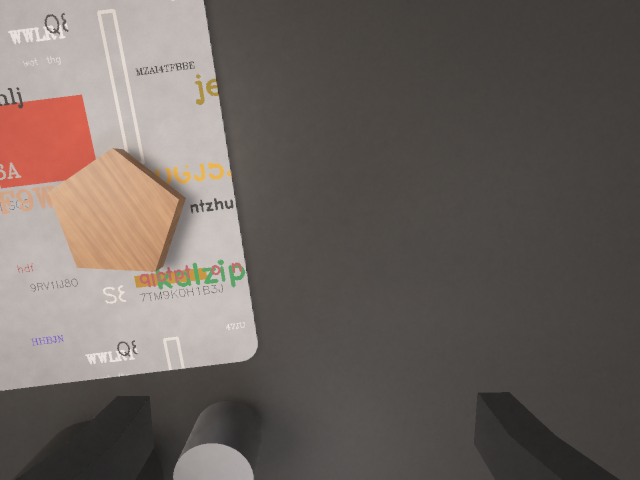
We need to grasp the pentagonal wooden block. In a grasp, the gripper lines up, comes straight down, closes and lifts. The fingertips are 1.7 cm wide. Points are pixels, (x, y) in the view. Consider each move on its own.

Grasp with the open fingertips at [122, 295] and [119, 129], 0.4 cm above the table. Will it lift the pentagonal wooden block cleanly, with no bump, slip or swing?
Yes.

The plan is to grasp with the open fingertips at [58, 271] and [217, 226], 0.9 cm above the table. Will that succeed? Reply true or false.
true

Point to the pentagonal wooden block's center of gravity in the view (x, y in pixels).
[119, 215]

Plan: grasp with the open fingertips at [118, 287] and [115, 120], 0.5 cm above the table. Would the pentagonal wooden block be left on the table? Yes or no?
No

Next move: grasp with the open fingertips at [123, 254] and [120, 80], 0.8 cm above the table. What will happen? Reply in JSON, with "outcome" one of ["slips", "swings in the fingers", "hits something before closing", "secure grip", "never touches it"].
{"outcome": "hits something before closing"}

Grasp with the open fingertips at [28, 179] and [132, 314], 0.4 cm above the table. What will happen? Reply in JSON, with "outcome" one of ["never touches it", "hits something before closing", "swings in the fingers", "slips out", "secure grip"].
{"outcome": "slips out"}

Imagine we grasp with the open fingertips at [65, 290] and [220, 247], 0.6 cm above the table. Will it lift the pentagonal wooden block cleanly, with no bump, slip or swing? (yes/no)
no

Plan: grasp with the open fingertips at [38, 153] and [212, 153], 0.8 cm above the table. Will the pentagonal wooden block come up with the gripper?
No.

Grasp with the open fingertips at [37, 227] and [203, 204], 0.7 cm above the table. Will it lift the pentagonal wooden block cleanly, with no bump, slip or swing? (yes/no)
yes

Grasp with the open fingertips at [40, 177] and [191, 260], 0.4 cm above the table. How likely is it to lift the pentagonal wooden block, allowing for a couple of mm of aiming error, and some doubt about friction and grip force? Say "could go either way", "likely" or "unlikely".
likely
